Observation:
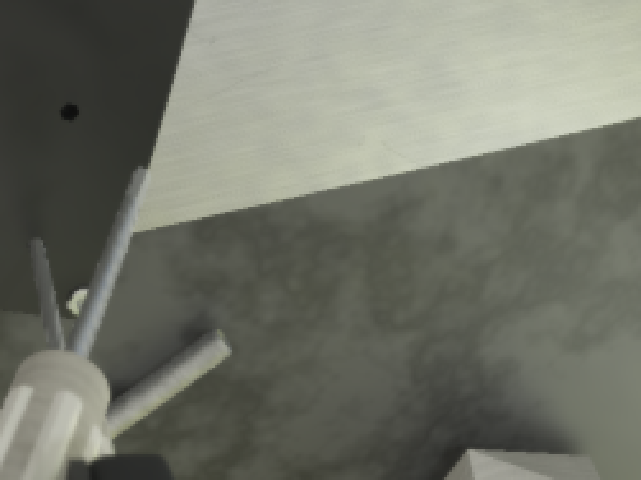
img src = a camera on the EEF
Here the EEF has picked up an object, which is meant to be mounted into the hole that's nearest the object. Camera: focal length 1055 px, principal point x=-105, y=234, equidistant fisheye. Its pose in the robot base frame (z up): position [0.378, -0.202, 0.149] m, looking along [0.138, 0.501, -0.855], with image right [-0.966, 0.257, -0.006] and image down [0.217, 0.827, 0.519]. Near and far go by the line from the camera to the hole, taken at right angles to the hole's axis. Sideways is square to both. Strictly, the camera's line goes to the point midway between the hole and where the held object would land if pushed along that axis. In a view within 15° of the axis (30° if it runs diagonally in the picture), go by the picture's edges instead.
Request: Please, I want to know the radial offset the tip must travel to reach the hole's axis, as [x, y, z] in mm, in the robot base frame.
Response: [7.9, -0.4, 0.0]
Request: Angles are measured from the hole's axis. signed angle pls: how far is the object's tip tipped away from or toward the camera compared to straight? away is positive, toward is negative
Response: +9.0°
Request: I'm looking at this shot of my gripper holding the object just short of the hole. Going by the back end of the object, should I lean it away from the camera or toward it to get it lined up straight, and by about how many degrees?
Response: Away from the camera, 9.0°
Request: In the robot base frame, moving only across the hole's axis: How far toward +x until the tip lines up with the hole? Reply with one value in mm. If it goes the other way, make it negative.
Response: +8
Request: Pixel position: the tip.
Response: x=142, y=174
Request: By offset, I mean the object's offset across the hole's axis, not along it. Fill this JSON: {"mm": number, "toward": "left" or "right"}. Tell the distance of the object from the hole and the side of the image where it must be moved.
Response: {"mm": 8, "toward": "left"}
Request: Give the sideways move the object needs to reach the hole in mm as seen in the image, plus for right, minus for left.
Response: -8 mm
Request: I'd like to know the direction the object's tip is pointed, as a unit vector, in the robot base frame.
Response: [-0.34, 0.10, -0.94]
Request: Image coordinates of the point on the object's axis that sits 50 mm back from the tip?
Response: x=74, y=358
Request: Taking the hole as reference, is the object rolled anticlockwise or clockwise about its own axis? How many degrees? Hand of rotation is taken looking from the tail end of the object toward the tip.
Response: Unclear from this view: somewhere between 5.0° clockwise and 34.0° anticlockwise. I'd look again from closer, or from another side.
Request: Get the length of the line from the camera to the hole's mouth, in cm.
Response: 19.0 cm
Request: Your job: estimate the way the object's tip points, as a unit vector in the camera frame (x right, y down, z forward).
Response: [0.35, -0.48, 0.80]
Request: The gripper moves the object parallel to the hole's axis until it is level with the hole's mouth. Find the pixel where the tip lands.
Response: x=112, y=104
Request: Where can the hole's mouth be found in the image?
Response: x=69, y=112
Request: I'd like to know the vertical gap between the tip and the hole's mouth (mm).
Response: 27 mm
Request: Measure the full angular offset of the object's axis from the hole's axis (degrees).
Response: 20.5°
